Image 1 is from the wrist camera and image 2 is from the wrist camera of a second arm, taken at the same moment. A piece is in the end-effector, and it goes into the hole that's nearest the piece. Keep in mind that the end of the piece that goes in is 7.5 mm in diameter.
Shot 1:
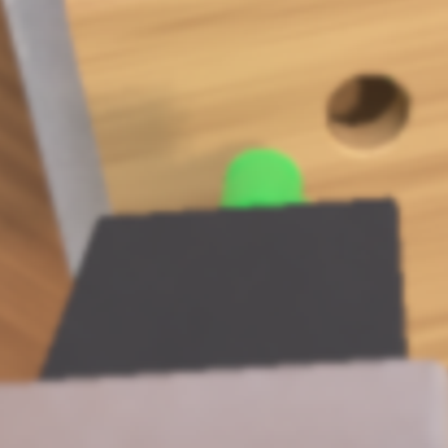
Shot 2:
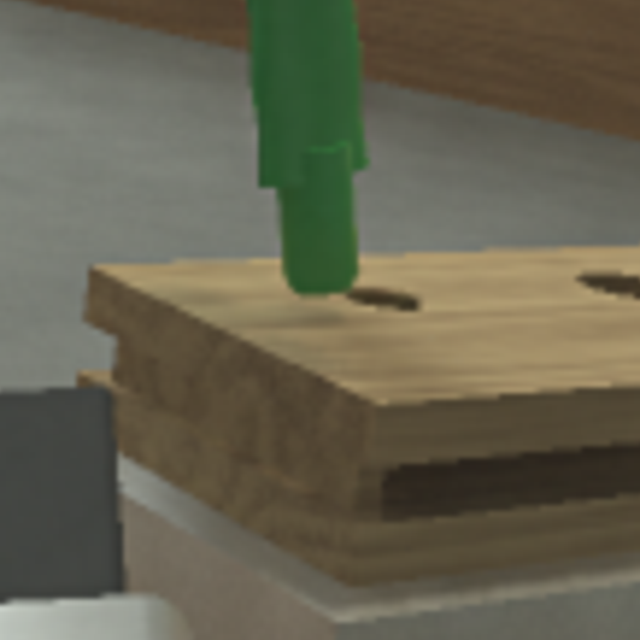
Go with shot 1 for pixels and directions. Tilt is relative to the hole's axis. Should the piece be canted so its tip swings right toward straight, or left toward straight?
Left

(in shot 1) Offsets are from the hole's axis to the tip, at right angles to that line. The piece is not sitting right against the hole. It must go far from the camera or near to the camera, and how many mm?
Near to the camera, by 1.4 mm.

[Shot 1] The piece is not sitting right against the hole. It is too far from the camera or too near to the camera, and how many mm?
Too far from the camera, by 1.4 mm.

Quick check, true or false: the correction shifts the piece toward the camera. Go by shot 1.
True

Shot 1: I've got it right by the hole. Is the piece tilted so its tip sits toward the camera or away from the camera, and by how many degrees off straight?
Tip away from the camera, 10°

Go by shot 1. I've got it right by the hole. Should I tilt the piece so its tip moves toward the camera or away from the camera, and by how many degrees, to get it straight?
Tip toward the camera, 10°

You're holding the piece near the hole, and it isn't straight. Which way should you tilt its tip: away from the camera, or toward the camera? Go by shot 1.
toward

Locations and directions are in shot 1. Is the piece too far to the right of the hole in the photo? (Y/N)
N
